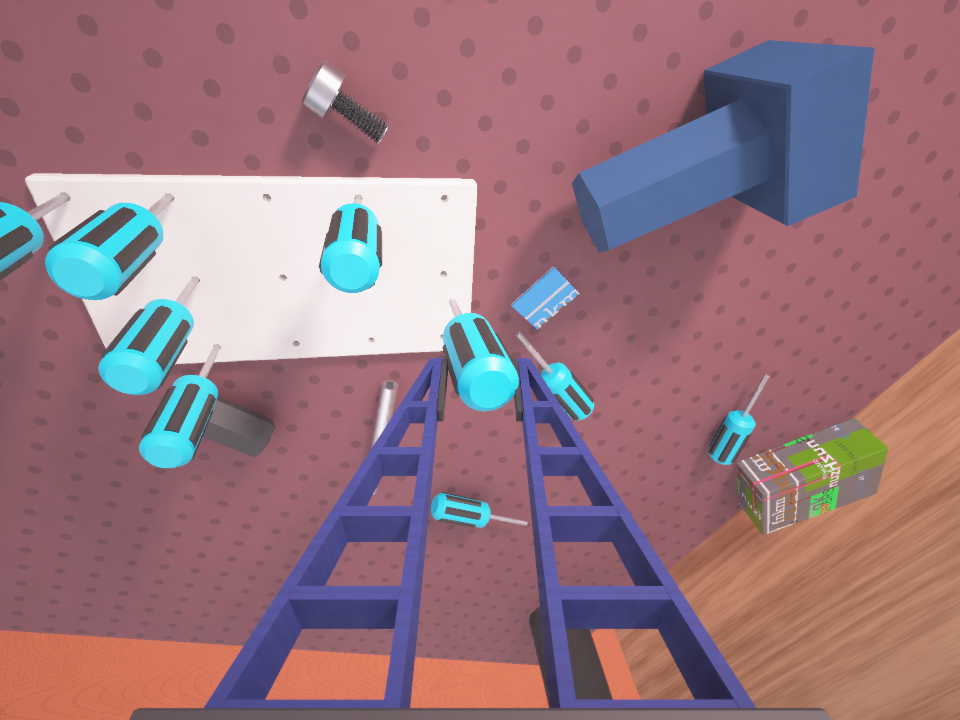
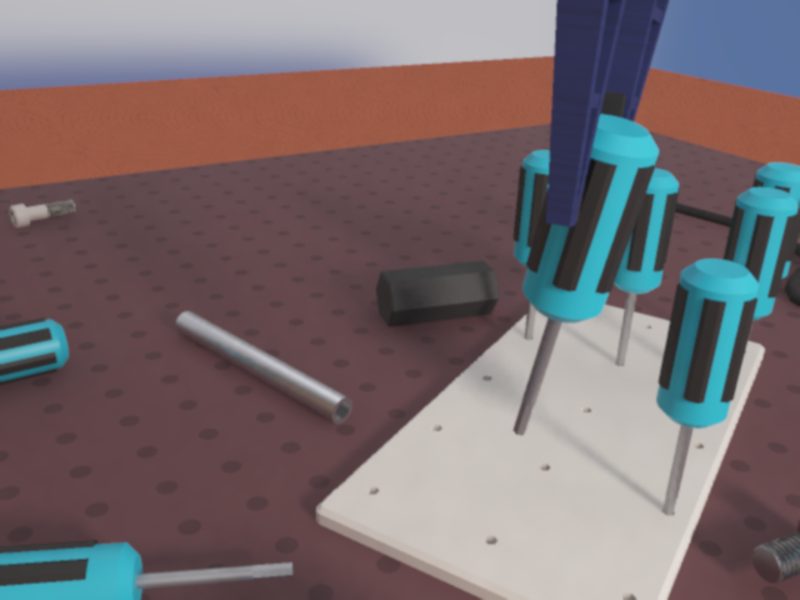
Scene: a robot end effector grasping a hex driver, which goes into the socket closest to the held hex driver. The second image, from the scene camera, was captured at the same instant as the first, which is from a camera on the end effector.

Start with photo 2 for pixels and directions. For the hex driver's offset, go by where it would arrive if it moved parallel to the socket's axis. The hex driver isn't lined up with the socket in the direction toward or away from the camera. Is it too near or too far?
Too near
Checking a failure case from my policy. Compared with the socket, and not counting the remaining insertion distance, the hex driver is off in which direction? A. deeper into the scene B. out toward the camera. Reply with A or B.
B
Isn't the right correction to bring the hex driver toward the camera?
No
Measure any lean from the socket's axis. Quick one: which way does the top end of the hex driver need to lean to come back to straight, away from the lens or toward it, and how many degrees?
Away from the lens, 4°
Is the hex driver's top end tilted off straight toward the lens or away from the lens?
Toward the lens, 4 degrees.
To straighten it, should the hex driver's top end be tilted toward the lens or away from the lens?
Away from the lens, 4 degrees.
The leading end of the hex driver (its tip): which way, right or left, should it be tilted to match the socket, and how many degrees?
Right, 9°
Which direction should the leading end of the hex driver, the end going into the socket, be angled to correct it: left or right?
right
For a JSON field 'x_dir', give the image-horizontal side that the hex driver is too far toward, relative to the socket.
right
